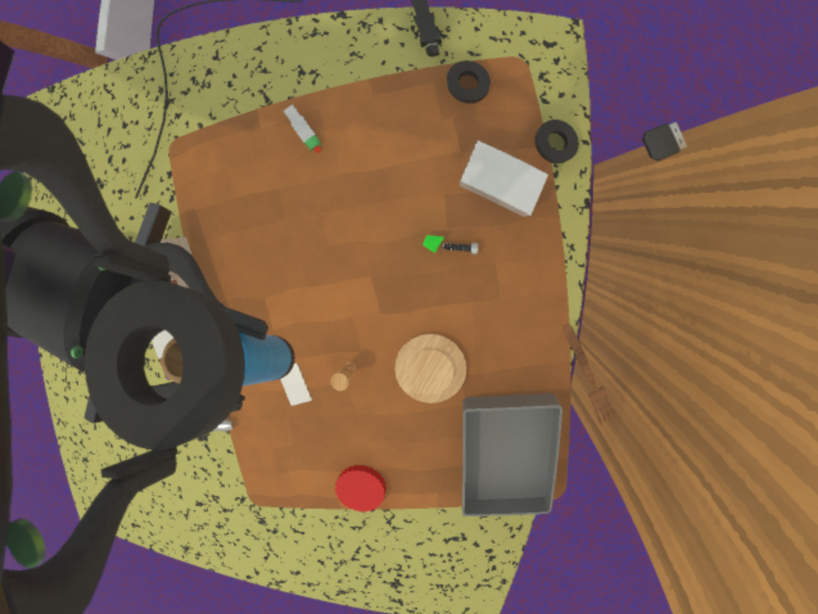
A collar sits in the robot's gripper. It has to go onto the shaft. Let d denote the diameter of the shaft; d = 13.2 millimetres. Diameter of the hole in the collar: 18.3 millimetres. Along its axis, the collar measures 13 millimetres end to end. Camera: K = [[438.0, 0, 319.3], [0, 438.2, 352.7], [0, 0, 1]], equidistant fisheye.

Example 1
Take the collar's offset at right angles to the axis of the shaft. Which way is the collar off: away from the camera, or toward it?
toward
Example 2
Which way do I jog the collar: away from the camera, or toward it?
away
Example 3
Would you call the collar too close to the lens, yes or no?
Yes
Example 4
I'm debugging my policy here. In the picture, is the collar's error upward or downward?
Downward
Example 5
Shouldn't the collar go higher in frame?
Yes
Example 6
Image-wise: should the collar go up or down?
Up
